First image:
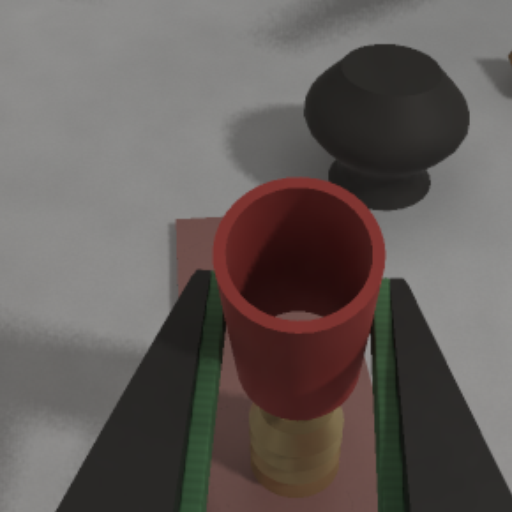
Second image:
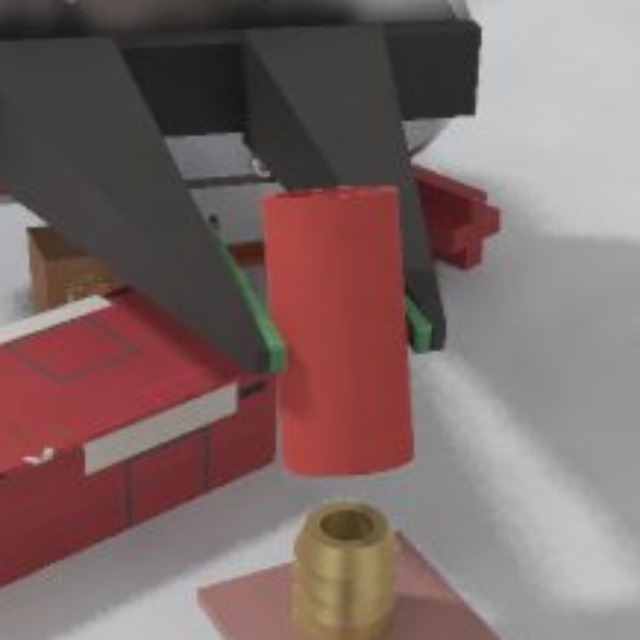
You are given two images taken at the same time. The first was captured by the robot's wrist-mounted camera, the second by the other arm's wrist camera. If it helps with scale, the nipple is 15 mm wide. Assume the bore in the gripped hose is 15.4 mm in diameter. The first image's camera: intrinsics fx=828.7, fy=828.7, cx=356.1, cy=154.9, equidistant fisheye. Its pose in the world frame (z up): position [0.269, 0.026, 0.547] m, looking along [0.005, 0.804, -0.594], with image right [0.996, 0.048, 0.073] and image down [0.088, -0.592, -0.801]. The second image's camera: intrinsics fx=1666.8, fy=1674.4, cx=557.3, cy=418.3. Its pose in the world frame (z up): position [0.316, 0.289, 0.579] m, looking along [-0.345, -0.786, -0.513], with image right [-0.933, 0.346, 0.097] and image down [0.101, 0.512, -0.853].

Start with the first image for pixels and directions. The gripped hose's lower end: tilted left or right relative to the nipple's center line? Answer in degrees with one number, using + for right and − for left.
+1
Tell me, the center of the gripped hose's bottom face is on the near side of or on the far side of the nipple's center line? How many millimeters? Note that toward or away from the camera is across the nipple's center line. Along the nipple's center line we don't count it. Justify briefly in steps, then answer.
The first image: lower end at (298, 360), nipple at (296, 403)
The second image: lower end at (349, 461), nipple at (347, 525)
Let g be the gap along the axis, d the offset away from the first image's camera, and s the offset to the right in the first image
s ≈ 0.0 mm
In the first image it looks 6.2 mm out along the axis: 0.59 g + 0.81 d = 6.2
In the second image it looks 8.7 mm out along the axis: 0.82 g - 0.54 d - 0.19 s = 8.7
Solving: g = 10.6 mm, d = 0.0 mm
So: 0.0 mm
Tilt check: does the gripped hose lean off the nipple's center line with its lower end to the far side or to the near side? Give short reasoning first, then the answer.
Lower end at (298, 360)
30 mm back along its center line: (298, 277)
If it were straight, that would be at (305, 201)
The difference has a component of 63.4 px to the near side
At about 5.85 px/mm, that's 63.4 / 5.85 = 10.8 mm
Its back end leans asin(10.8 / 30) = 21° that way, so its lower end points to the far side
So: far side
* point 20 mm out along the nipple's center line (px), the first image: (300, 317)
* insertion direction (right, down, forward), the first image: [-0.07, 0.80, 0.59]
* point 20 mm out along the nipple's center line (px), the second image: (351, 403)
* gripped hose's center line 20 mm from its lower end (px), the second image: (338, 317)
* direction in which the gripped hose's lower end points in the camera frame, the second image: [0.05, 0.98, 0.20]
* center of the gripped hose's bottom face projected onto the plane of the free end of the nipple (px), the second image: (346, 525)
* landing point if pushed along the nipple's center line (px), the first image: (296, 403)
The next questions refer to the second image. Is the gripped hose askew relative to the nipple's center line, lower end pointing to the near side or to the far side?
near side
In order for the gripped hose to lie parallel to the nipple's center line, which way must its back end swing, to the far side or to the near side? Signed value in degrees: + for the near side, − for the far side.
+20
